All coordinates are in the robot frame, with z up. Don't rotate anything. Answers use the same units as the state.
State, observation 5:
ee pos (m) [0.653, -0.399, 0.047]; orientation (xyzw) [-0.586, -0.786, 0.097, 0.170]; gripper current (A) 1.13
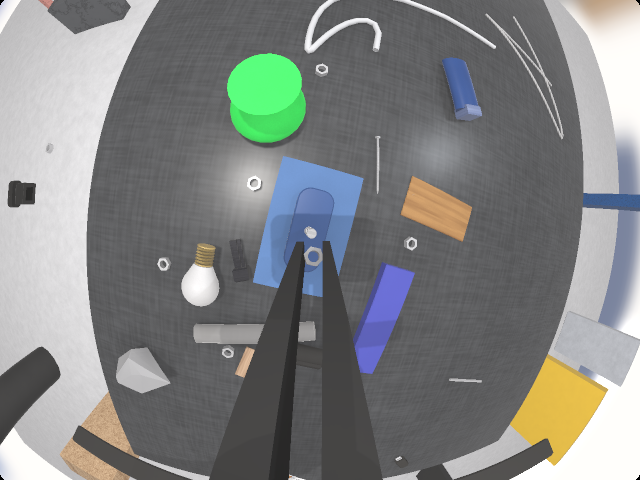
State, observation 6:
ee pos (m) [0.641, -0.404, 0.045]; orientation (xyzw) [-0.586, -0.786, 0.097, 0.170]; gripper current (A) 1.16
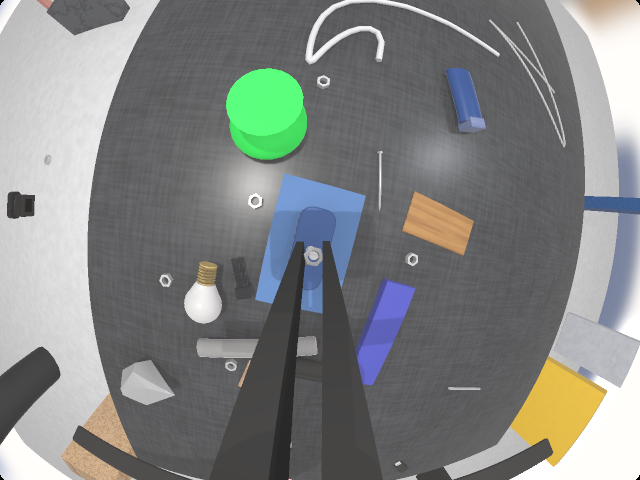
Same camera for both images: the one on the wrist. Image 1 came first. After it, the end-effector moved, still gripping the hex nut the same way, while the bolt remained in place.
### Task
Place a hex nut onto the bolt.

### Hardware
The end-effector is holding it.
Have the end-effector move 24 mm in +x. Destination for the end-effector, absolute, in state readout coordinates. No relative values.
[0.665, -0.404, 0.045]
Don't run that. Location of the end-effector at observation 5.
[0.653, -0.399, 0.047]
